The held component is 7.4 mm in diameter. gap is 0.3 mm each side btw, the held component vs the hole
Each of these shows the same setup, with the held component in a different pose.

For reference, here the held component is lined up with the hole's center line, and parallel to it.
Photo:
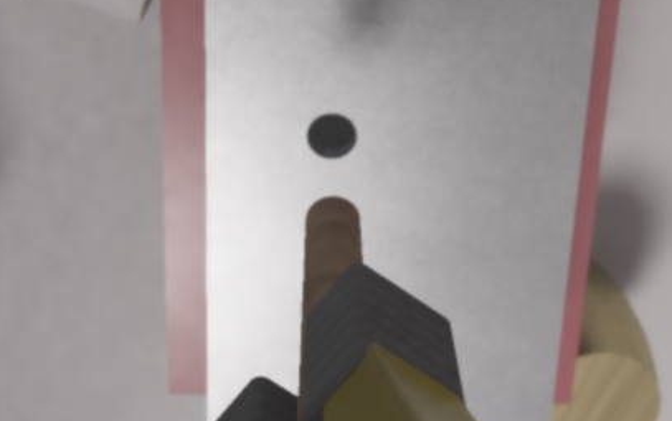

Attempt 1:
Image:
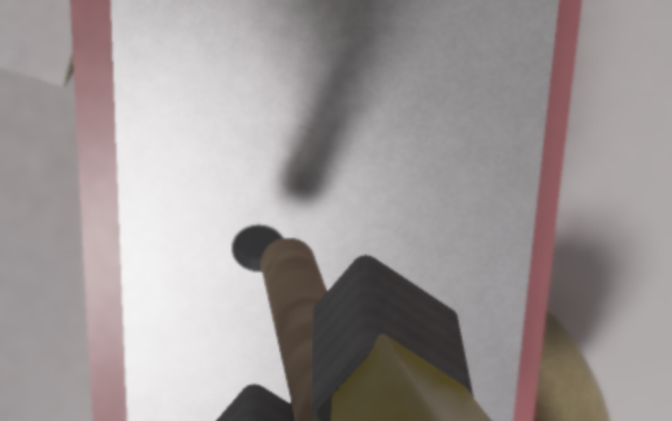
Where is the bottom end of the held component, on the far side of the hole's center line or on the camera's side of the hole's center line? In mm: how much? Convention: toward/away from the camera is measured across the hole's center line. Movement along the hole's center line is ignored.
Camera's side, 3.4 mm
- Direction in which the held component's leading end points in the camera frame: [-0.15, -0.17, 0.97]

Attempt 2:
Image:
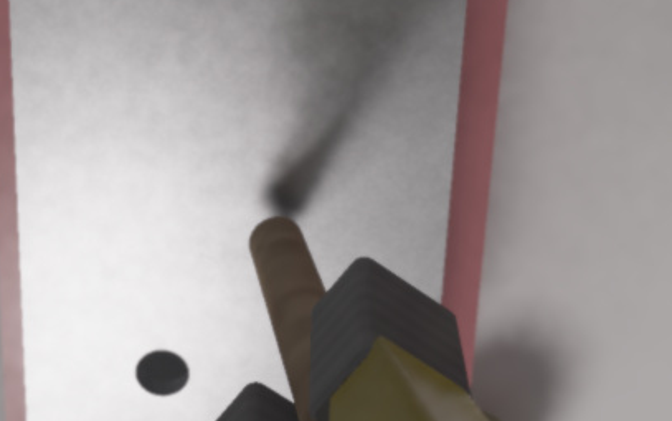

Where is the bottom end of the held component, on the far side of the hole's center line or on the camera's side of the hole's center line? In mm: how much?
Camera's side, 26.1 mm
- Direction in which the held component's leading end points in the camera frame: [-0.20, -0.25, 0.95]

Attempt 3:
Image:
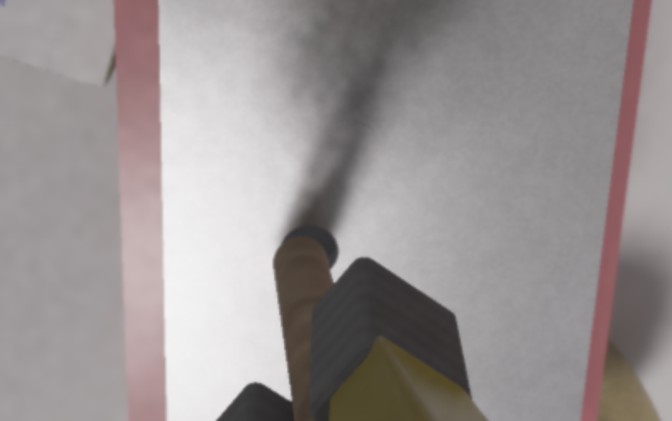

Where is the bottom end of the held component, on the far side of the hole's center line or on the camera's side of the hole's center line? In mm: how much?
Far side, 1.1 mm
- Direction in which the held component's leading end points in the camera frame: [-0.11, -0.16, 0.98]

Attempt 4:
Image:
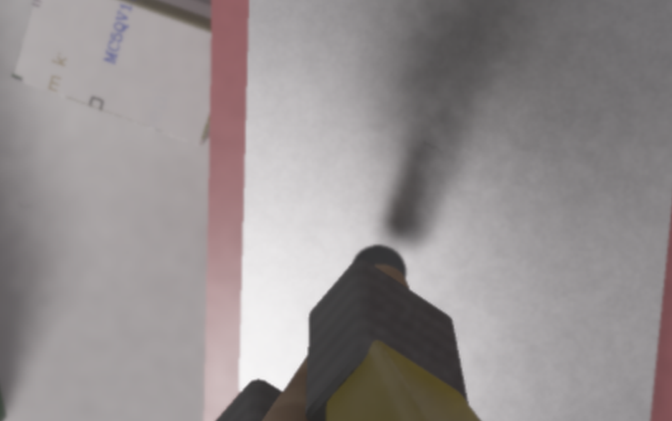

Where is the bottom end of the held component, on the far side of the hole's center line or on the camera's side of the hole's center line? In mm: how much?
Camera's side, 1.2 mm
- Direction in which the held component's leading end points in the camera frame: [0.22, -0.03, 0.97]

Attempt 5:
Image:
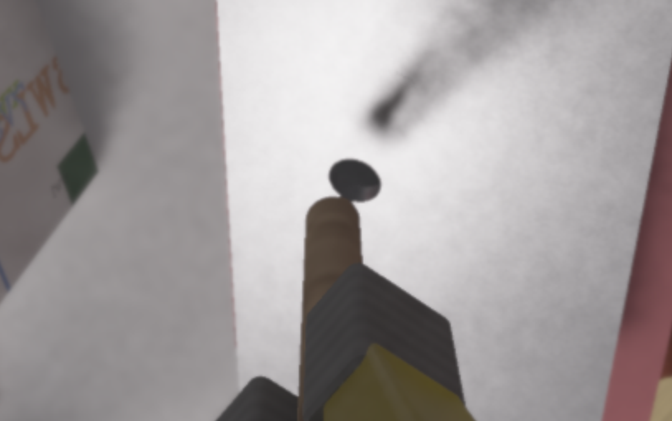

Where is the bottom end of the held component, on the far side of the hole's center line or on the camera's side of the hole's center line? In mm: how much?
Camera's side, 2.2 mm
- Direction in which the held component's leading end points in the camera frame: [0.00, -0.31, 0.95]

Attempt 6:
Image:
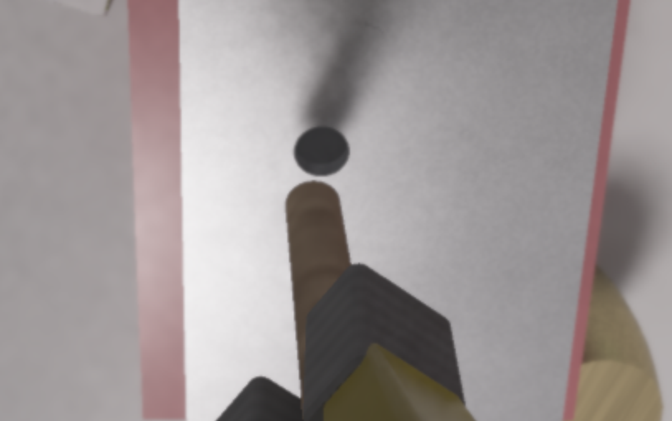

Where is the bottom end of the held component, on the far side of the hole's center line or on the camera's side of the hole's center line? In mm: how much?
Far side, 1.9 mm
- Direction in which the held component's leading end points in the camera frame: [-0.08, -0.38, 0.92]

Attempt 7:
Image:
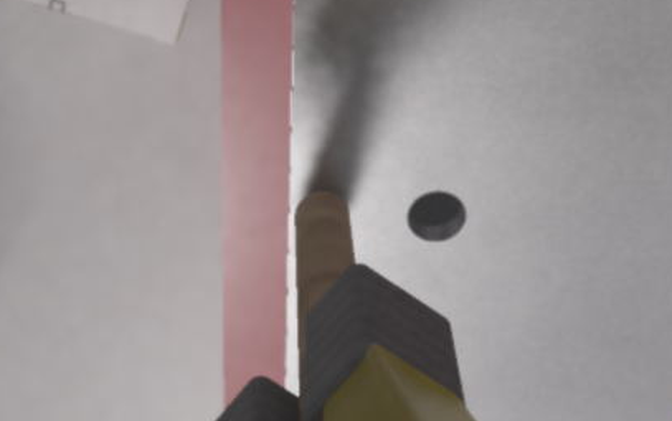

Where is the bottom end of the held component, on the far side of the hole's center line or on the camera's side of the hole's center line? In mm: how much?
Camera's side, 2.8 mm
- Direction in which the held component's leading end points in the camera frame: [-0.04, -0.33, 0.94]
